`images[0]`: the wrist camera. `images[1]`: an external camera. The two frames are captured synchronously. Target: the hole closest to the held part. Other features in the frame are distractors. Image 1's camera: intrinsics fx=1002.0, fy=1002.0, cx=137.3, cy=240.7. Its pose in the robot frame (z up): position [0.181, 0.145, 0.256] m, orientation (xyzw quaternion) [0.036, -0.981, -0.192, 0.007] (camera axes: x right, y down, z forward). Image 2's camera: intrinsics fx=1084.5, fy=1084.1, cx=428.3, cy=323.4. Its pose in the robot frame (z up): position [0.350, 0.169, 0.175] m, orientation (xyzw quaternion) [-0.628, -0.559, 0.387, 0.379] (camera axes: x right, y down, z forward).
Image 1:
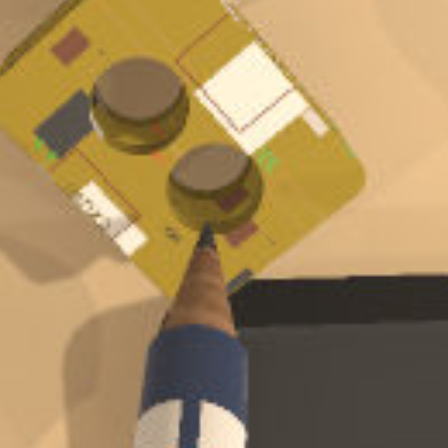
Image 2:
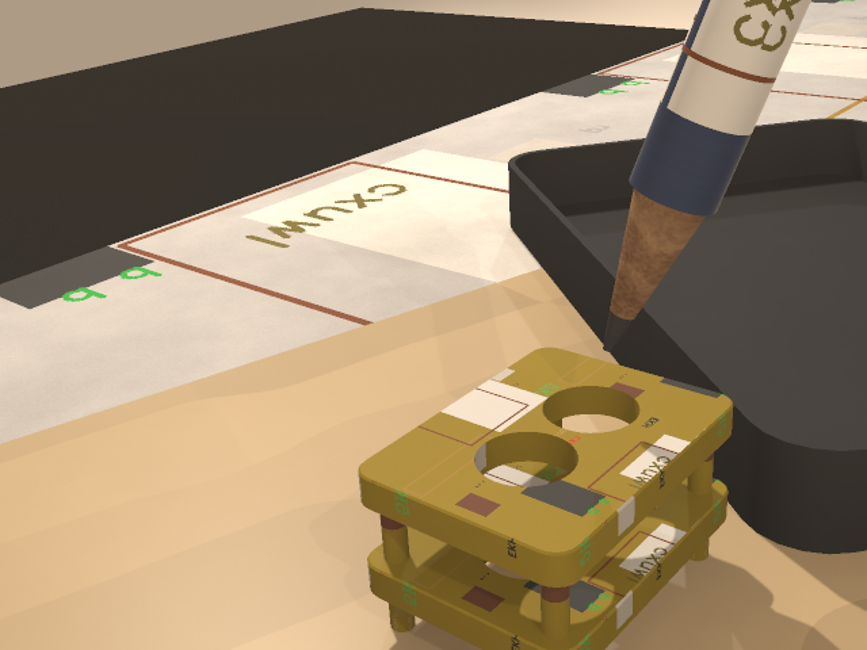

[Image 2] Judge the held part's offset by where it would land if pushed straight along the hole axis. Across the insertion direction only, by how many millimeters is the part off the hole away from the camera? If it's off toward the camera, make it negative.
-1.4 mm
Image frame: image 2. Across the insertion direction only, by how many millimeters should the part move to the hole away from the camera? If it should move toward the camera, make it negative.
+1.4 mm
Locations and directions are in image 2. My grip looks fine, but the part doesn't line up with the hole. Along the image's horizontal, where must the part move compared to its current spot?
To the left of it.
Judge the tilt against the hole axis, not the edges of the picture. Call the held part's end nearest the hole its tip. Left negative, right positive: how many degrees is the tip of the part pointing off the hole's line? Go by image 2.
-20°
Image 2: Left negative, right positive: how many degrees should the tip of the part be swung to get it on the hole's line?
20°
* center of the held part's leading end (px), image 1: (207, 227)
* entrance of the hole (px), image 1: (214, 189)
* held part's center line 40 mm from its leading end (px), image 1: (194, 392)
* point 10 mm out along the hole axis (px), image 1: (218, 207)
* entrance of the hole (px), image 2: (590, 408)
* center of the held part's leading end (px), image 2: (606, 349)
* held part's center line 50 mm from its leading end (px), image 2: (709, 107)
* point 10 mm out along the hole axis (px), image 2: (590, 363)
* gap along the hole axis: 13.8 mm
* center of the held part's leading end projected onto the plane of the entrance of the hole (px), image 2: (606, 412)
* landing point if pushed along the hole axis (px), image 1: (203, 201)
